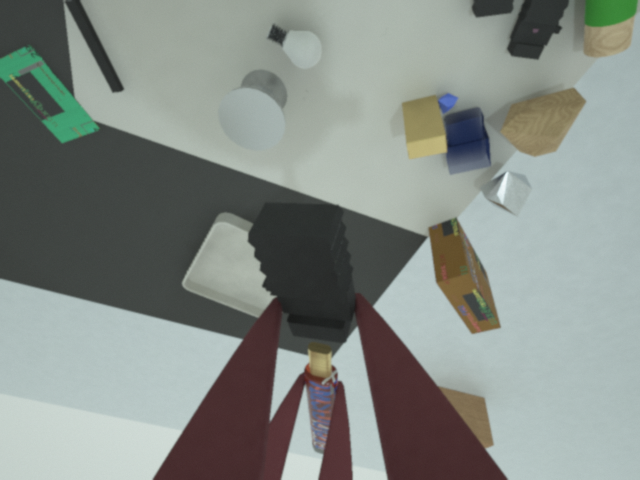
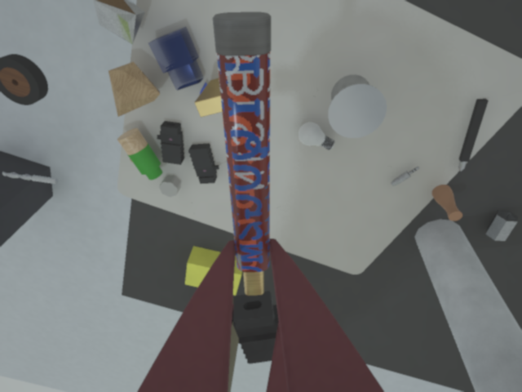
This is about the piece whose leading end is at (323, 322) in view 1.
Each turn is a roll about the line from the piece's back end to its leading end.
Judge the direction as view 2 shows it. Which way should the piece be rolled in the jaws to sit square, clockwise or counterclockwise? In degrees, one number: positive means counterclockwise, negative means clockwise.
-17
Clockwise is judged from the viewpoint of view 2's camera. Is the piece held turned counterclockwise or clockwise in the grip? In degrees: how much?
17° counterclockwise
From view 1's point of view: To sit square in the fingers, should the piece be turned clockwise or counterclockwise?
counterclockwise
